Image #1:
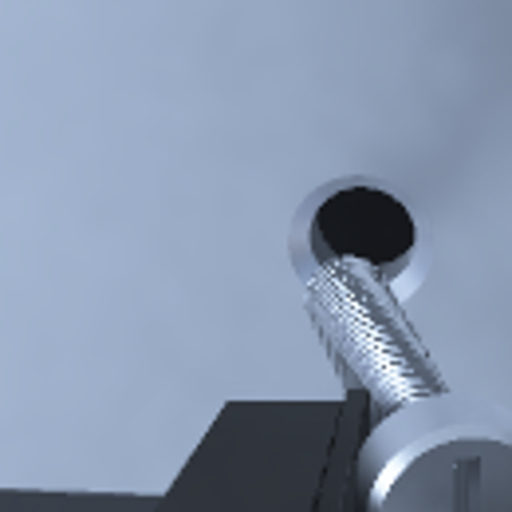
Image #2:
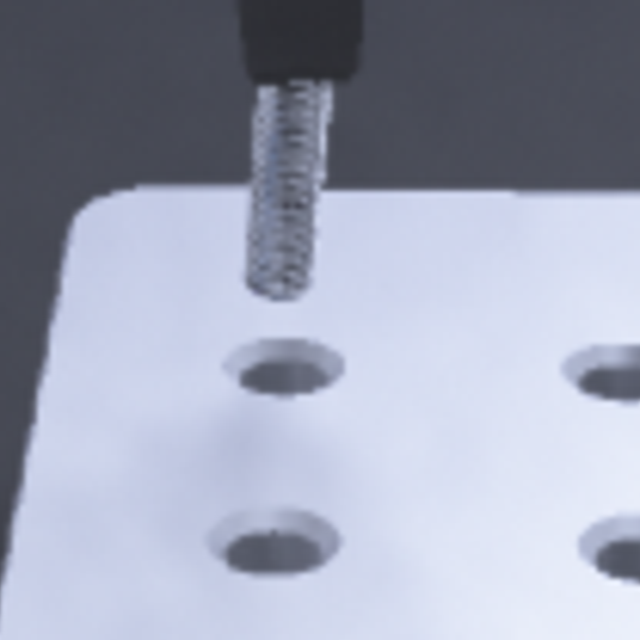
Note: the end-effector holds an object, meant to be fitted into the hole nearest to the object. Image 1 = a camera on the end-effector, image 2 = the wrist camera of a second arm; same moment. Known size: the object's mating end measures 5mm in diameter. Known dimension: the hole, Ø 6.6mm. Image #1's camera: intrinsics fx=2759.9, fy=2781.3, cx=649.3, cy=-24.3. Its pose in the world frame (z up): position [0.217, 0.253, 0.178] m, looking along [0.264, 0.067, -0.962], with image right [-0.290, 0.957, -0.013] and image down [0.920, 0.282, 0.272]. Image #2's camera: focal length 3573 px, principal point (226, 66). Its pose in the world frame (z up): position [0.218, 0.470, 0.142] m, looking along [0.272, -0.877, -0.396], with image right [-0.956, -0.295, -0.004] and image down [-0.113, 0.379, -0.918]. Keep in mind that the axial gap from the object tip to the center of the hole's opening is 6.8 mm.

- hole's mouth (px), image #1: (360, 244)
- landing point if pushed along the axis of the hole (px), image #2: (277, 365)
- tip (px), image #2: (277, 281)
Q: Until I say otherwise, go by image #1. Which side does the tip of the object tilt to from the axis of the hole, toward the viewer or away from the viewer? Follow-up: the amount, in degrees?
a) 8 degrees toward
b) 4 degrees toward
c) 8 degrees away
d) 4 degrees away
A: c
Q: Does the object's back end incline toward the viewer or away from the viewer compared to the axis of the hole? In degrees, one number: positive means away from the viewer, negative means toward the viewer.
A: -8
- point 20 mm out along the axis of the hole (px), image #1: (318, 381)
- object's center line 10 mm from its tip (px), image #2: (286, 176)
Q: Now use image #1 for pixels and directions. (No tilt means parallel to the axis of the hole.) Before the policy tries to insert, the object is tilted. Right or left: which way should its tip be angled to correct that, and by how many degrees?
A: Right, 15 degrees
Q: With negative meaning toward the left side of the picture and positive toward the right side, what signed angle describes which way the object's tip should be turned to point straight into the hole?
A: +15°
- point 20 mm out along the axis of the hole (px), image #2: (285, 112)
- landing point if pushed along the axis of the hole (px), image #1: (358, 252)
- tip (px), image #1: (345, 295)
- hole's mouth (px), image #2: (284, 366)
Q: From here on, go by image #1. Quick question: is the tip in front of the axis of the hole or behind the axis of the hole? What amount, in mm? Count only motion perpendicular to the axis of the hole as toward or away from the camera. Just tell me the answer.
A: 0.5 mm behind
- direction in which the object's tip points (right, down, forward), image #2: [-0.05, 0.77, 0.64]
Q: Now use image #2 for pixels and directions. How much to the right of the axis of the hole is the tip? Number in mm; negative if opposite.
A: -0.5
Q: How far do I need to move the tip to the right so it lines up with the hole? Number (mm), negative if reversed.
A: 0.5
